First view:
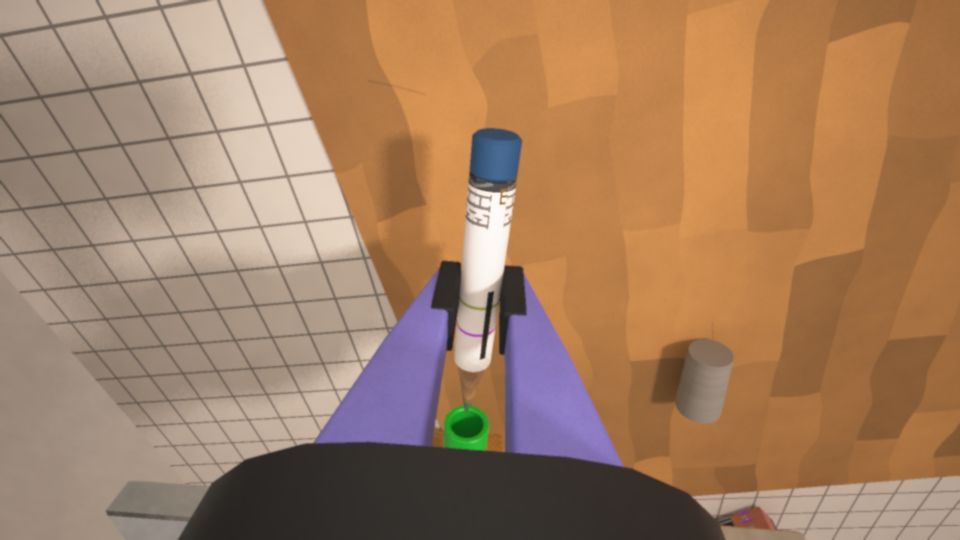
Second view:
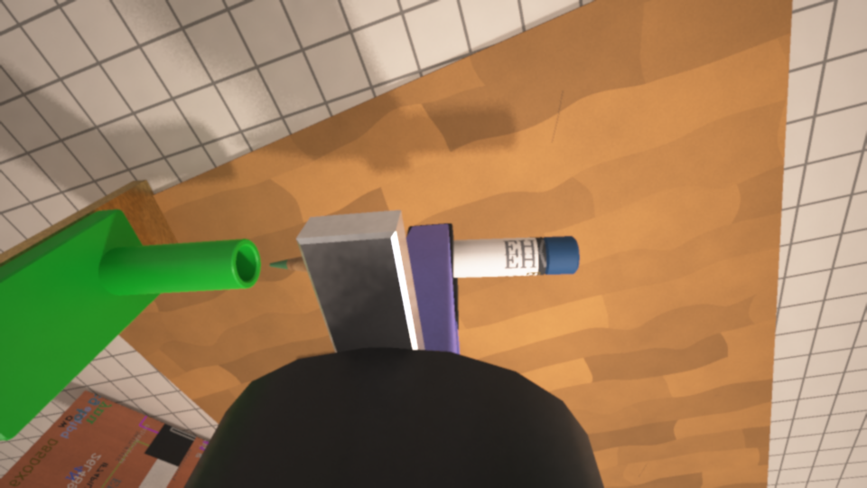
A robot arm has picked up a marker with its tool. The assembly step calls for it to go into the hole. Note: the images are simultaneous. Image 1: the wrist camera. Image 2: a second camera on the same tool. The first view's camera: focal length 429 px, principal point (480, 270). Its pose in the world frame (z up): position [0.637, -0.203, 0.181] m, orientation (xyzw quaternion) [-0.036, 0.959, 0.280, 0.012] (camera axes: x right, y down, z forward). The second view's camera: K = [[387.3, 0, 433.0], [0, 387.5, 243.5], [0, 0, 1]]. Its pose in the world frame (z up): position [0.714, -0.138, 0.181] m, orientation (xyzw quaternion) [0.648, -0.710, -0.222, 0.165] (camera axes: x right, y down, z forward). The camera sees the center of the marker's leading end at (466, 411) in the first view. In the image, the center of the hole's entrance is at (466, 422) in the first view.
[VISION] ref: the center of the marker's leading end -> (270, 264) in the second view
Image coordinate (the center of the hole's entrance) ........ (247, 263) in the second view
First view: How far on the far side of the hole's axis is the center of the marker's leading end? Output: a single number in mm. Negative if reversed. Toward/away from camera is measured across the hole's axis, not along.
-2.6

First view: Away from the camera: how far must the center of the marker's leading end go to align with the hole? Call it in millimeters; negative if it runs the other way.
2.6

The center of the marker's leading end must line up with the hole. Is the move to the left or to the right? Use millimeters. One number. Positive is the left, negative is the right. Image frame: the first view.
-0.5

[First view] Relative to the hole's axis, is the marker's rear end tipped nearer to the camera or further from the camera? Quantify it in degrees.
0°

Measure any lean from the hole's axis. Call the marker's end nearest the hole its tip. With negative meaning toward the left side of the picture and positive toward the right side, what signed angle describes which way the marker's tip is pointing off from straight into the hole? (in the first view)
-2°

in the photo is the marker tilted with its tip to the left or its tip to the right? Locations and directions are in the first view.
left
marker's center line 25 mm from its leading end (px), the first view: (471, 367)
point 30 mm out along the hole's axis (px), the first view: (470, 372)
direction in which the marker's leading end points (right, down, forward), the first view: [-0.09, 0.84, 0.54]
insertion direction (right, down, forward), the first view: [-0.06, 0.84, 0.54]
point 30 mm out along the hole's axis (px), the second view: (323, 258)
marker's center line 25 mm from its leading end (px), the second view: (335, 262)
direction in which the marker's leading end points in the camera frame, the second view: [-1.00, 0.04, 0.09]
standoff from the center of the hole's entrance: 10.4 mm
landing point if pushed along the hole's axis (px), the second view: (244, 266)
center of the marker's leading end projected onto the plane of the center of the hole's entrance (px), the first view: (465, 427)
